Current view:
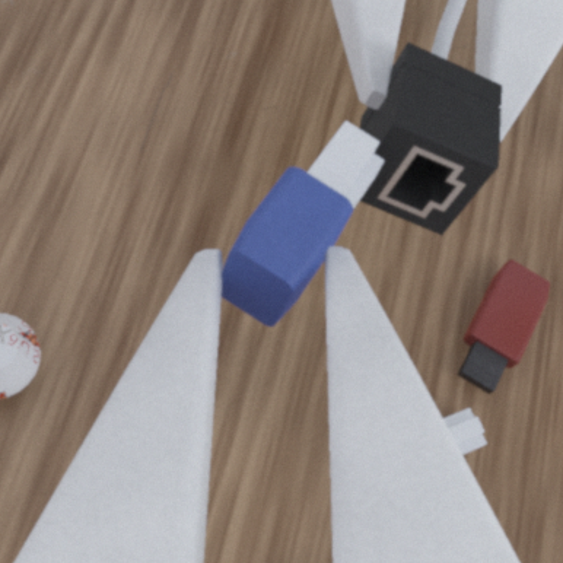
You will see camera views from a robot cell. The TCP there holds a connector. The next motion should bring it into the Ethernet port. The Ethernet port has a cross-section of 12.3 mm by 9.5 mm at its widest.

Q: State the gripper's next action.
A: Tilt the connector's tail end 19 degrees to the right and 3 degrees toward the viewer, pivoting on its tip. Twist it 4 degrees clockwise, as seen from its tail end. Move the connector 12.3 mm to the right and 6.8 mm away from the viewer. Then slide it straight in.
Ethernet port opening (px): (419, 183)
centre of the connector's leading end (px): (353, 150)
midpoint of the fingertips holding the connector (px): (273, 256)
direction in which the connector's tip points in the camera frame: [0.46, -0.67, 0.58]
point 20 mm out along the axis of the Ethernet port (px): (409, 268)
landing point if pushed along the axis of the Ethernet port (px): (354, 143)
